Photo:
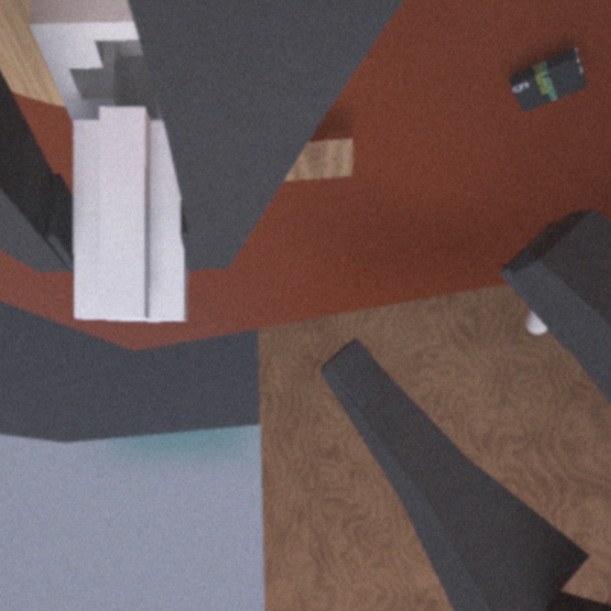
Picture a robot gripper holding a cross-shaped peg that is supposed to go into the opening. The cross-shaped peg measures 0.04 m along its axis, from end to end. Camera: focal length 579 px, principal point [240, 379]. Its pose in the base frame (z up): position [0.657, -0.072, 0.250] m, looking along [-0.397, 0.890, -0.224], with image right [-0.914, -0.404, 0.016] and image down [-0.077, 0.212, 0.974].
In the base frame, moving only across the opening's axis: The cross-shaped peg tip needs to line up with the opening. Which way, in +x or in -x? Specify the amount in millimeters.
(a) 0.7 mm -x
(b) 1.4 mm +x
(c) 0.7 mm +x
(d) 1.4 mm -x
b
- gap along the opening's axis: 10.0 mm
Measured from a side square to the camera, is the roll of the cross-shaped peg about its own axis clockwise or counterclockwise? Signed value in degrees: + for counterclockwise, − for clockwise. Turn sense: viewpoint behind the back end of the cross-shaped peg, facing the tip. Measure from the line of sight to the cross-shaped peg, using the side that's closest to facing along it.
11
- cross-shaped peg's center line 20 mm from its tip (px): [133, 224]
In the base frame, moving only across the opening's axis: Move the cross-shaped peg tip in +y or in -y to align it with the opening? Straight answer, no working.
-y
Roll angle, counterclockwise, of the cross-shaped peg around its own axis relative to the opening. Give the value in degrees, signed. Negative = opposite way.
0
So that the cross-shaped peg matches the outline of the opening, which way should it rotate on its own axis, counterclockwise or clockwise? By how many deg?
0°
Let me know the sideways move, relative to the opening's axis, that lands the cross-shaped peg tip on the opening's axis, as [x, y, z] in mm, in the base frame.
[1.4, -0.9, 0.0]
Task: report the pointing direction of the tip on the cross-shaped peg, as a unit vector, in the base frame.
[0.09, -0.28, -0.96]
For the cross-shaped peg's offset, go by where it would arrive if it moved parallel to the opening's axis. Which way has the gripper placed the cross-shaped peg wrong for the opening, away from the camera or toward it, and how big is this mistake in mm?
Away from the camera, 1.1 mm.
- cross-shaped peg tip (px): [133, 128]
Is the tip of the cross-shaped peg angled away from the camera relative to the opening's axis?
no
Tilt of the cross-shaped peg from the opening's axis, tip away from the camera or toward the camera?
toward
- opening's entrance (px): [129, 83]
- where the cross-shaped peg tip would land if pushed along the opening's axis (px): [134, 87]
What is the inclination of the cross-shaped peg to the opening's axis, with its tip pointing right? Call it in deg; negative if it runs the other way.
-2
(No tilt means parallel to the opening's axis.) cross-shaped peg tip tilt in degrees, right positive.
-2
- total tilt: 17°
